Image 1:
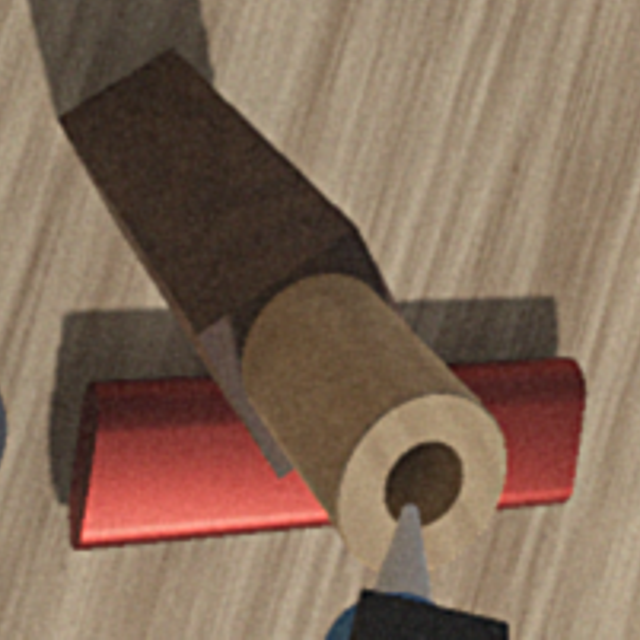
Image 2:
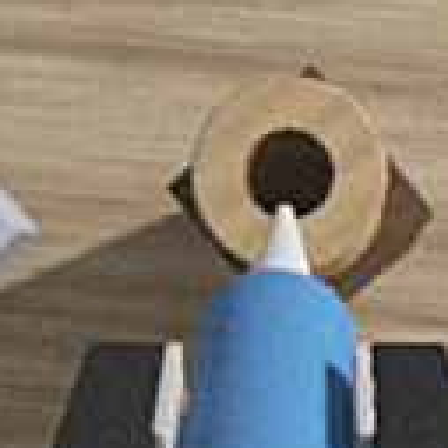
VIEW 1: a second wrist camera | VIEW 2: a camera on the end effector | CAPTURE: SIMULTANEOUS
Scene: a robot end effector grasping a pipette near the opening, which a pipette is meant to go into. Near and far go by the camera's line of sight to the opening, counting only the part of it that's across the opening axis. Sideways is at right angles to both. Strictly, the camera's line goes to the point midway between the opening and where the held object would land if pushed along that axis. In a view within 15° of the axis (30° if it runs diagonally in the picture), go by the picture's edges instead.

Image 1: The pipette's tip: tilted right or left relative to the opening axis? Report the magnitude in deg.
Right, 17.8 deg
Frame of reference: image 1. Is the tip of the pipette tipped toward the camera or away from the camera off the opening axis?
Away
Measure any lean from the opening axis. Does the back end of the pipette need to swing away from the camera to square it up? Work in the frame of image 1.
Yes
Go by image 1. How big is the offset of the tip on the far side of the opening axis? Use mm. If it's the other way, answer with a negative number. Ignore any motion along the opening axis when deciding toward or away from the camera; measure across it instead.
-4.1
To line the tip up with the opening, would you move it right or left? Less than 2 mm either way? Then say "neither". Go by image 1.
Right
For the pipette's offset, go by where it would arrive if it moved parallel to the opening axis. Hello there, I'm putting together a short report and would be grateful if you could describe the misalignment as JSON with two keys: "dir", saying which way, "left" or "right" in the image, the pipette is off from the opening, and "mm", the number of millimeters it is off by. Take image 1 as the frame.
{"dir": "left", "mm": 3.5}
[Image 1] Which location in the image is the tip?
(410, 512)
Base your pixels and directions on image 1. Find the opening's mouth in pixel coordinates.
(424, 484)
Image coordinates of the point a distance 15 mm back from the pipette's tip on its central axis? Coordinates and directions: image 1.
(404, 574)
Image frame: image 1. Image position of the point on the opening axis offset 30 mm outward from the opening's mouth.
(529, 615)
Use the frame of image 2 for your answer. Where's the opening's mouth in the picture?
(288, 173)
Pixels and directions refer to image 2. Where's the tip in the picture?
(284, 213)
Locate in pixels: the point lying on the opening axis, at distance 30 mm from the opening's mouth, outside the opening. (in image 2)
(277, 148)
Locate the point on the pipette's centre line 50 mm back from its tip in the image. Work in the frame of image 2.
(270, 413)
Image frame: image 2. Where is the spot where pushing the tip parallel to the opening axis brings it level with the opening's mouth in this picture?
(286, 217)
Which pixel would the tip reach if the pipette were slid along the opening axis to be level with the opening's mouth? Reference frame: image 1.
(387, 482)
